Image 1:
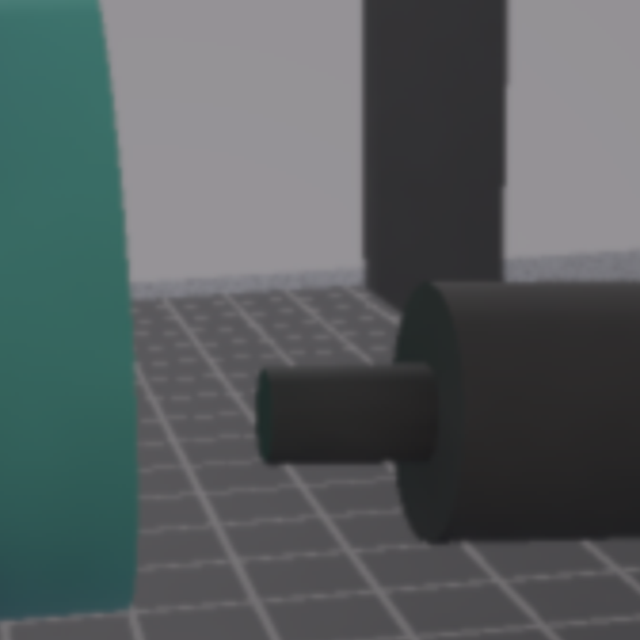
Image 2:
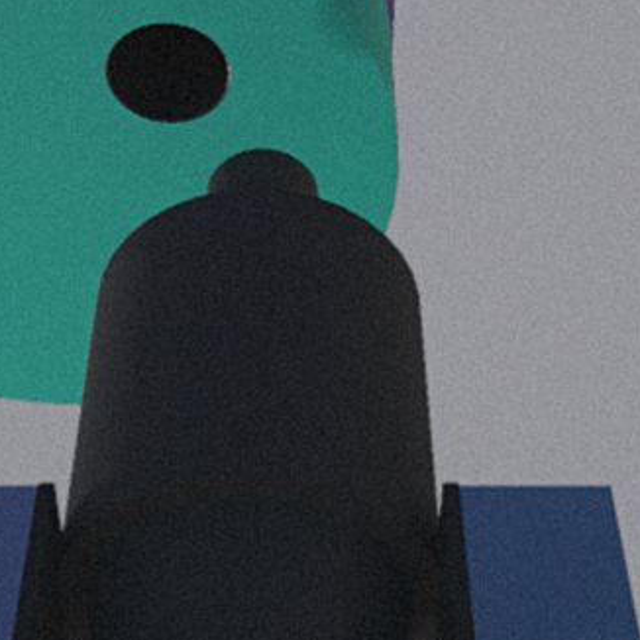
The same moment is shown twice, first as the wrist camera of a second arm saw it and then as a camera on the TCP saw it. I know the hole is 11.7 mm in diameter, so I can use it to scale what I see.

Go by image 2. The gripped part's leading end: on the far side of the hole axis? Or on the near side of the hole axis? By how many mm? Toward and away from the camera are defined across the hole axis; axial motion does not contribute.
1.8 mm to the far side
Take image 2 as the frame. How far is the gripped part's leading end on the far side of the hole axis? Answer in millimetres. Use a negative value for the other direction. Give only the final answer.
1.8
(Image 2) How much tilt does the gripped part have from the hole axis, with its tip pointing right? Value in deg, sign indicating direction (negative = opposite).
0.3
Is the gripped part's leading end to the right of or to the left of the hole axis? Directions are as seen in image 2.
right
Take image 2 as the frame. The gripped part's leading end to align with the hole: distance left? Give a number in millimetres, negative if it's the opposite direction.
9.6
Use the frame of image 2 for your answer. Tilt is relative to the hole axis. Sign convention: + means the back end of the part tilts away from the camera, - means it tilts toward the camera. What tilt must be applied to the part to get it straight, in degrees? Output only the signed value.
+3.3
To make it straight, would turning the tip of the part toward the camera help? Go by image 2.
Yes
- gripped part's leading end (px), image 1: (263, 415)
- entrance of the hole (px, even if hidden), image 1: (118, 427)
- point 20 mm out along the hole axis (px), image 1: (300, 414)
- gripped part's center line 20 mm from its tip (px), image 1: (453, 413)
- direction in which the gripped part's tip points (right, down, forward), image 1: [-0.99, 0.02, -0.11]
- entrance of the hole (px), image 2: (168, 74)
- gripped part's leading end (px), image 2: (262, 190)
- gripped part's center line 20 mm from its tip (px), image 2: (258, 340)
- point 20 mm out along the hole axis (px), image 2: (154, 212)
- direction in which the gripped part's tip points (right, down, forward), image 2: [0.00, -0.65, 0.76]
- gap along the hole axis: 14.2 mm
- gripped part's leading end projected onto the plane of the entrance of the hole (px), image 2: (265, 95)
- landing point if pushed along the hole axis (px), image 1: (125, 425)
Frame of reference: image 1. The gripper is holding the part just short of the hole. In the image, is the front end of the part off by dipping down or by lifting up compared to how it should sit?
up
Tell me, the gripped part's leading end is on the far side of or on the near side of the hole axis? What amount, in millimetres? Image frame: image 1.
9.8 mm to the near side
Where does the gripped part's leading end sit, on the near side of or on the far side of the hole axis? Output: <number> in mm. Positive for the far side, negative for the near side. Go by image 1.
-9.8
